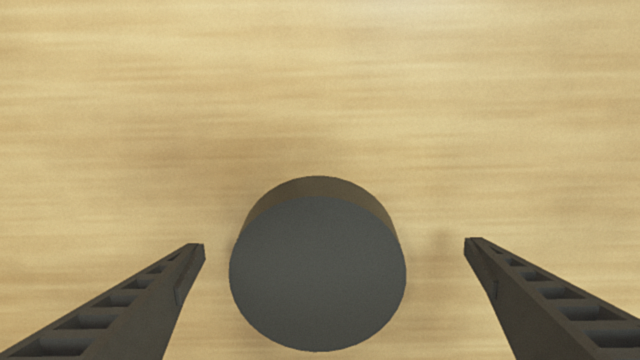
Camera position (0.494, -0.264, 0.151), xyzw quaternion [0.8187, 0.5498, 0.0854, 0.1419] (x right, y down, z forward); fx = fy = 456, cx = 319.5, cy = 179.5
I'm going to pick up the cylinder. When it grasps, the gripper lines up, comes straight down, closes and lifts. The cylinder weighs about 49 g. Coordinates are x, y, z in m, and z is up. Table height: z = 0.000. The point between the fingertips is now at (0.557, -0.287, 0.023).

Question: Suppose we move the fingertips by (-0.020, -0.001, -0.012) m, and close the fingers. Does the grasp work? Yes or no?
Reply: No
